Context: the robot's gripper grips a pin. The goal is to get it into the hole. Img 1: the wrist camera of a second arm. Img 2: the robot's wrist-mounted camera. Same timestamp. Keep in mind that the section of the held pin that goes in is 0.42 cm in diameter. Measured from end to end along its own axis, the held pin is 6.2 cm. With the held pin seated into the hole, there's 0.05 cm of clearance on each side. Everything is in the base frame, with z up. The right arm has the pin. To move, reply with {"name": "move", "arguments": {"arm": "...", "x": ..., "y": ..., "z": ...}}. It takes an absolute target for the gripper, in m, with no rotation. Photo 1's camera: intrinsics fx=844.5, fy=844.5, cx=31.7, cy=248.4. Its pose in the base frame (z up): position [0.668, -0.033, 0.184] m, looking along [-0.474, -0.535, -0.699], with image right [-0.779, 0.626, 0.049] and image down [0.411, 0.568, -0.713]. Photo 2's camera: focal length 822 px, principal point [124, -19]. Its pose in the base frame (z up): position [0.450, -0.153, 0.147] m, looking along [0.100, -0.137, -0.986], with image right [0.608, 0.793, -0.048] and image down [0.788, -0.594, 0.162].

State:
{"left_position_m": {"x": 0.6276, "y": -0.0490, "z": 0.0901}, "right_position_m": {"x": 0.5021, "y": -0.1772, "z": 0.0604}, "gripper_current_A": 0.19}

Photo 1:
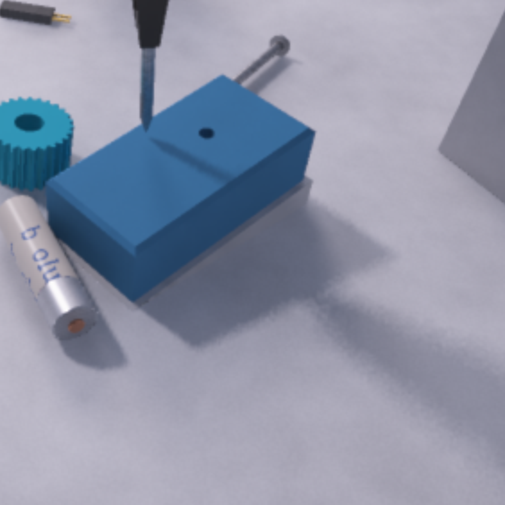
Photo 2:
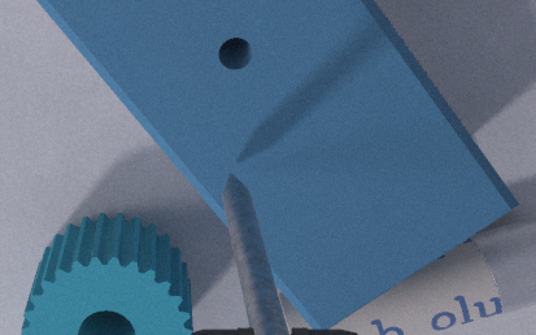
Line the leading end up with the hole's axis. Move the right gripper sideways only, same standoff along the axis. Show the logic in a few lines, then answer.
Now at {"x": 0.5021, "y": -0.1772, "z": 0.0604}
Move by {"x": -0.0151, "y": 0.0121, "z": 0.0020}
x: 0.5021 - 0.0151 = 0.4870
y: -0.1772 + 0.0121 = -0.1651
z: 0.0604 + 0.0020 = 0.0624
Final answer: {"name": "move", "arguments": {"arm": "right", "x": 0.4870, "y": -0.1651, "z": 0.0624}}
